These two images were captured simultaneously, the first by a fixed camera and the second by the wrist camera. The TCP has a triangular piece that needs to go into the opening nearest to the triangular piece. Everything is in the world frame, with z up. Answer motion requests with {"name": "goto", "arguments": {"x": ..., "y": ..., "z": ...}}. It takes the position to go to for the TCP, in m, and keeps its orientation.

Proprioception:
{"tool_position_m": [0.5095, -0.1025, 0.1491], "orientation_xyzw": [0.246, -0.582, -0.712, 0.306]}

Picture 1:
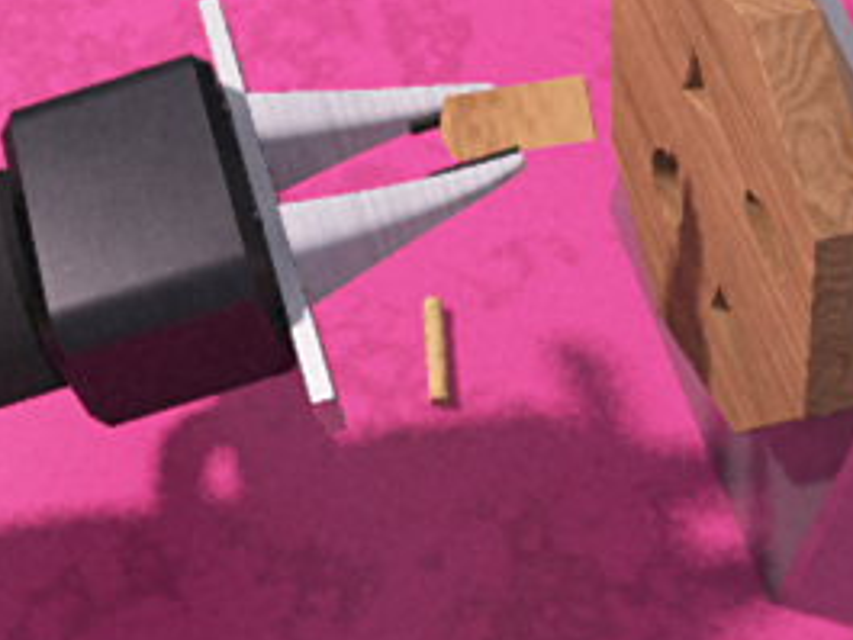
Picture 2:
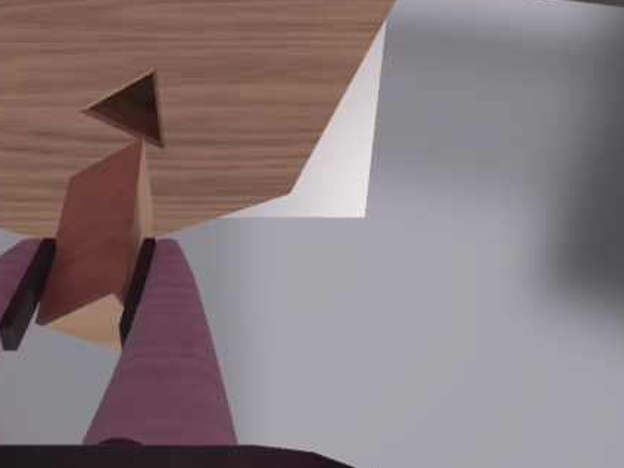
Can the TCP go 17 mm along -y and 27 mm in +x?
{"name": "goto", "arguments": {"x": 0.5365, "y": -0.1195, "z": 0.1491}}
